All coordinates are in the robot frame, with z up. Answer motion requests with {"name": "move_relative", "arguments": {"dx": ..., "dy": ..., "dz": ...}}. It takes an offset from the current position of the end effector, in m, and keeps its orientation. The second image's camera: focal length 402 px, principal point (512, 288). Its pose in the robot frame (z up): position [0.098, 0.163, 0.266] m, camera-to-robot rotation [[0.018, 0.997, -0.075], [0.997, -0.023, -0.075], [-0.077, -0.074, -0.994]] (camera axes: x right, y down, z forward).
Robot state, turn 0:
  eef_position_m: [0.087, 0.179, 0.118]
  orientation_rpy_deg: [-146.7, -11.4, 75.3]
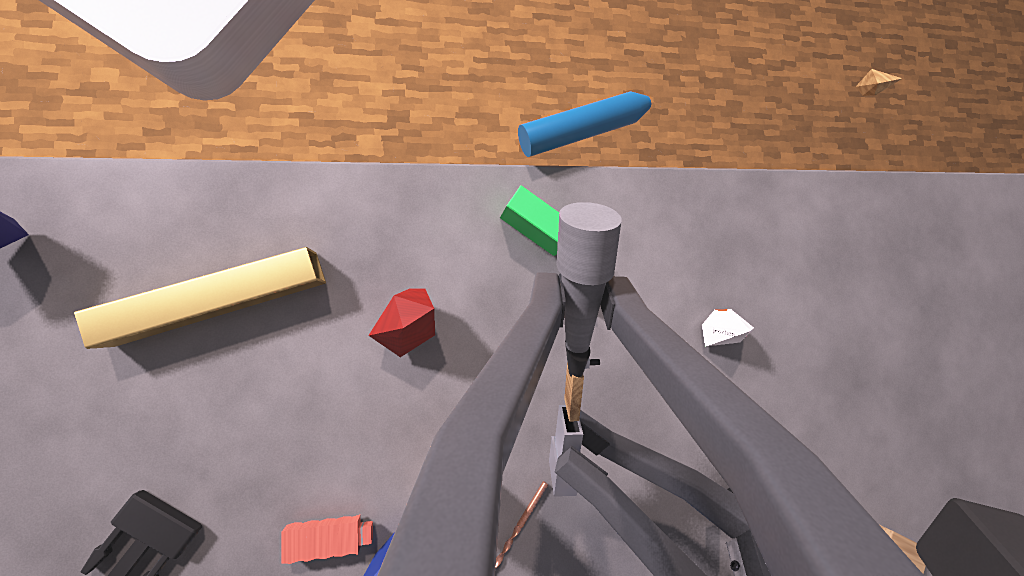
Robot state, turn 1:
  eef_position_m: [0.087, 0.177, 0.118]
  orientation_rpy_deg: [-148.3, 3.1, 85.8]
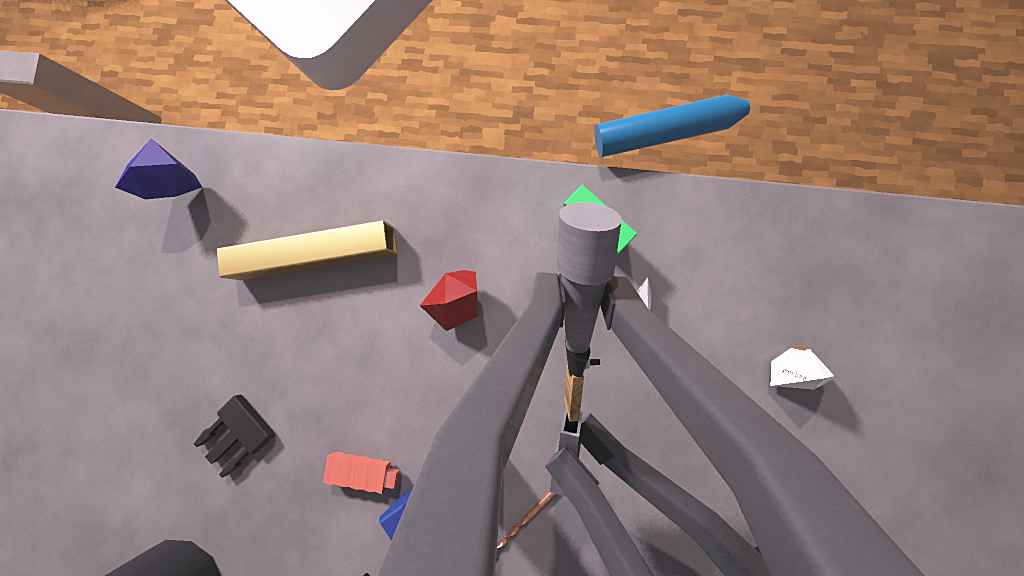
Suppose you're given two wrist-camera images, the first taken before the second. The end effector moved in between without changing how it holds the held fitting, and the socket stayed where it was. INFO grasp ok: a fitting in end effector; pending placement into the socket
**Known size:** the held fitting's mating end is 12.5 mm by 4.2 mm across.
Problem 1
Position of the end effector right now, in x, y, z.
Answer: [0.087, 0.177, 0.118]

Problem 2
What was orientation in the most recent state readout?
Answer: [-148.3, 3.1, 85.8]

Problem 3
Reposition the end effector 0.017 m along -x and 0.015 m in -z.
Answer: {"name": "move_relative", "arguments": {"dx": -0.017, "dy": 0.000, "dz": -0.015}}

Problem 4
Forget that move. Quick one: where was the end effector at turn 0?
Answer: [0.087, 0.179, 0.118]
